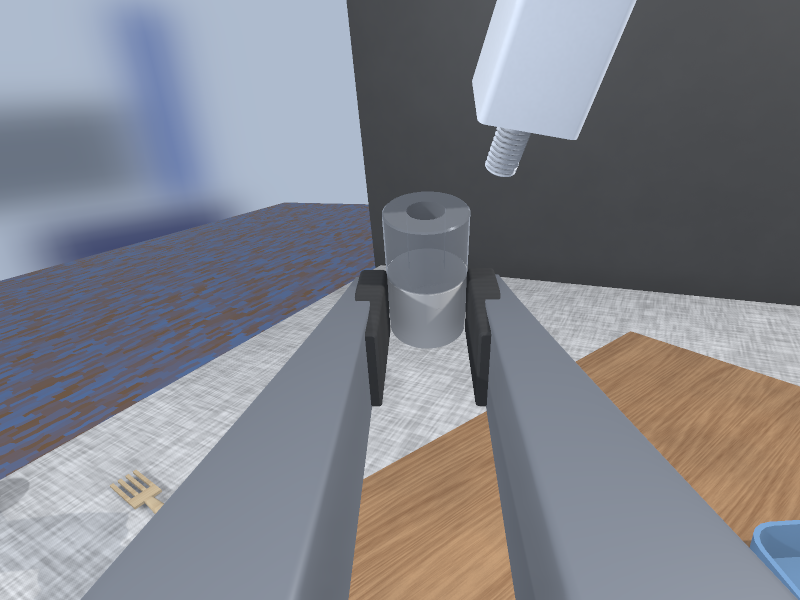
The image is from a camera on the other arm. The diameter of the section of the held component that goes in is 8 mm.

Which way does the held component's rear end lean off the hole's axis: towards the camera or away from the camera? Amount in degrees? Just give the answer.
towards, 8 degrees

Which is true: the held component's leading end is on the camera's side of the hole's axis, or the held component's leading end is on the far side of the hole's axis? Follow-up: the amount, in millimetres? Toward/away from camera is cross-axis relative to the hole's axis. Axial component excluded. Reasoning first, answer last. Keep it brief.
Tip at (499, 168), hole at (425, 210)
Gap along the axis ≈ 3.6 mm
Pushed straight in, it lands at (498, 182)
Its miss has a component of 29.1 px away from the camera
Scale that way ≈ 1.89 px/mm
Offset = 29.1 / 1.89 = 15.4 mm
Final answer: far side, 15.4 mm

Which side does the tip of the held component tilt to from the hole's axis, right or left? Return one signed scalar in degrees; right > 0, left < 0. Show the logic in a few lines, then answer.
Tip at (499, 168)
30 mm back along its center line: (547, 37)
If it were straight, that would be at (512, 28)
The difference has a component of 33.6 px right
At about 5.09 px/mm, that's 33.6 / 5.09 = 6.6 mm
Its rear end leans asin(6.6 / 30) = 13° that way, so its tip points left
Final answer: -13
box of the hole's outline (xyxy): [406, 201, 445, 220]
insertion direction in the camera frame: [0.04, 0.78, 0.62]
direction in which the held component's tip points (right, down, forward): [-0.16, 0.66, 0.74]
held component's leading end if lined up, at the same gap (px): (425, 195)
